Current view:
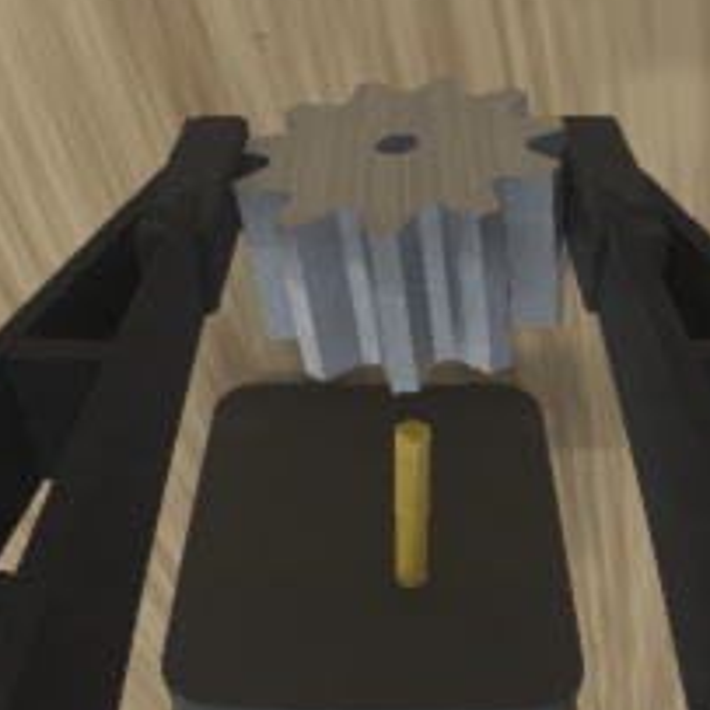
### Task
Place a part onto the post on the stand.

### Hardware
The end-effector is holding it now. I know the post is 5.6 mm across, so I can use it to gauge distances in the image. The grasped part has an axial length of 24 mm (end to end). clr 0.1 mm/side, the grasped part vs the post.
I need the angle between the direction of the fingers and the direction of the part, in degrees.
89.4°
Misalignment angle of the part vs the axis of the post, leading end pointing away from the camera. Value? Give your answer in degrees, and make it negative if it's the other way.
0.3
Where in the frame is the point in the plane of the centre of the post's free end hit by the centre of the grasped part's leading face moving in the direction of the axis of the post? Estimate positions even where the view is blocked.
[414, 426]
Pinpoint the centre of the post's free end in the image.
[412, 429]
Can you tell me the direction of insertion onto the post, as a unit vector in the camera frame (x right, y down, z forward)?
[0.00, 0.88, 0.47]
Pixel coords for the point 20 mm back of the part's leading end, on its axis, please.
[400, 168]
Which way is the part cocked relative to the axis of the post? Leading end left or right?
right
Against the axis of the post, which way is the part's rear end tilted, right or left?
left
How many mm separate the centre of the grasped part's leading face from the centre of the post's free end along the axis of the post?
27.7 mm
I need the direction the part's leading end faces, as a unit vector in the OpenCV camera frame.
[0.11, 0.87, 0.47]
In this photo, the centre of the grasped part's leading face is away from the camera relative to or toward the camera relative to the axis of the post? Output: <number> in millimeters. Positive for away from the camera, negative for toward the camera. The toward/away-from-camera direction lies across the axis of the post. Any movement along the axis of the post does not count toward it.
0.8
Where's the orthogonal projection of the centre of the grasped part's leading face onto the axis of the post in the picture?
[413, 291]
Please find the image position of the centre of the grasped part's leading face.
[415, 288]
